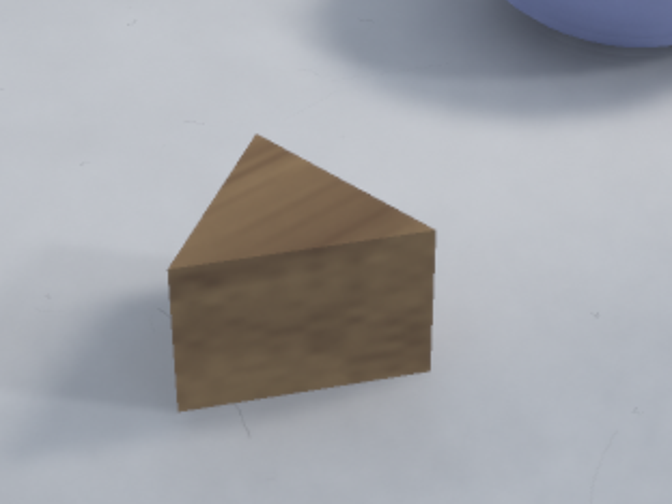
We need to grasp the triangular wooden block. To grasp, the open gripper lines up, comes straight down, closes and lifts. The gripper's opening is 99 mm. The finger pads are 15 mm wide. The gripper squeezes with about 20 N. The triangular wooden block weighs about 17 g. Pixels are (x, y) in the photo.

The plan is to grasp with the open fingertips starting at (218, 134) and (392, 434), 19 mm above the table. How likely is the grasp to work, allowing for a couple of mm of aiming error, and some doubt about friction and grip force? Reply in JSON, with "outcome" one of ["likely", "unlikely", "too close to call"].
{"outcome": "likely"}
